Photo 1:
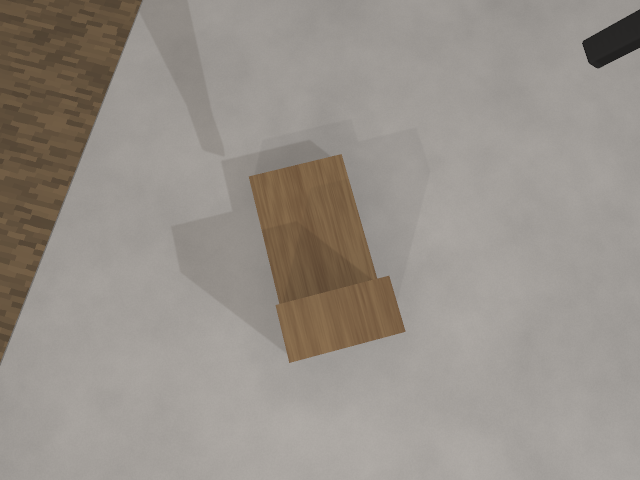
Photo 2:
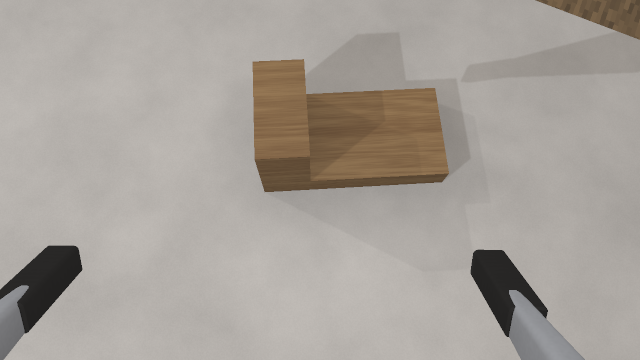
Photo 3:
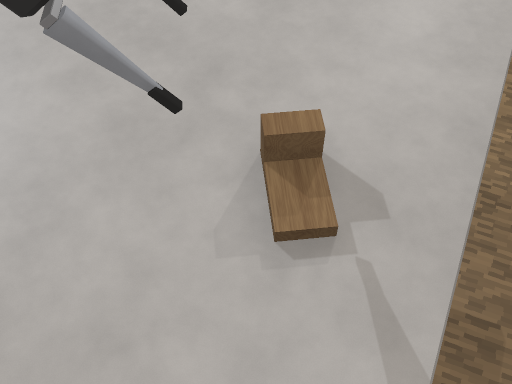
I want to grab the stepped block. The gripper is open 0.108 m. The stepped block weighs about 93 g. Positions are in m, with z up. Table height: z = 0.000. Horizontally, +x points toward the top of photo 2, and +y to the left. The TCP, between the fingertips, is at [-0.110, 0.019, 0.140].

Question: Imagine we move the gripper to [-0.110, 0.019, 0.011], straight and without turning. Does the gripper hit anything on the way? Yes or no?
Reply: No

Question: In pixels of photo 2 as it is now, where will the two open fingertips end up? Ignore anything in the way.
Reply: [193, 299] and [394, 301]
